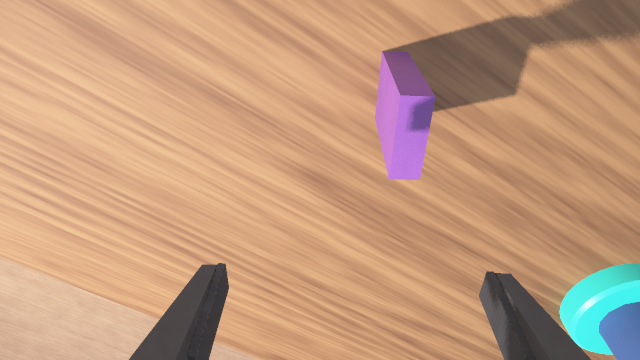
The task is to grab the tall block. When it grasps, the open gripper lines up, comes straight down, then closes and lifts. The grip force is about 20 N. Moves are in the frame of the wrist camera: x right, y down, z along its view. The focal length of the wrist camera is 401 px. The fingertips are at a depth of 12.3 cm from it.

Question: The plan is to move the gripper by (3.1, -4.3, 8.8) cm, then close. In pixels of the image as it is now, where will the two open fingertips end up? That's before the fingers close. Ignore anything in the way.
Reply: (324, 153) and (473, 157)

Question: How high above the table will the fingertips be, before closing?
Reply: 5.1 cm

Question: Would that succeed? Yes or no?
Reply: Yes

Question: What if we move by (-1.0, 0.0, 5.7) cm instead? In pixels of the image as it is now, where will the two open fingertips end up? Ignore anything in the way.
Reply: (234, 245) and (407, 250)

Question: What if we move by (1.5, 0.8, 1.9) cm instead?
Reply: (282, 285) and (502, 292)
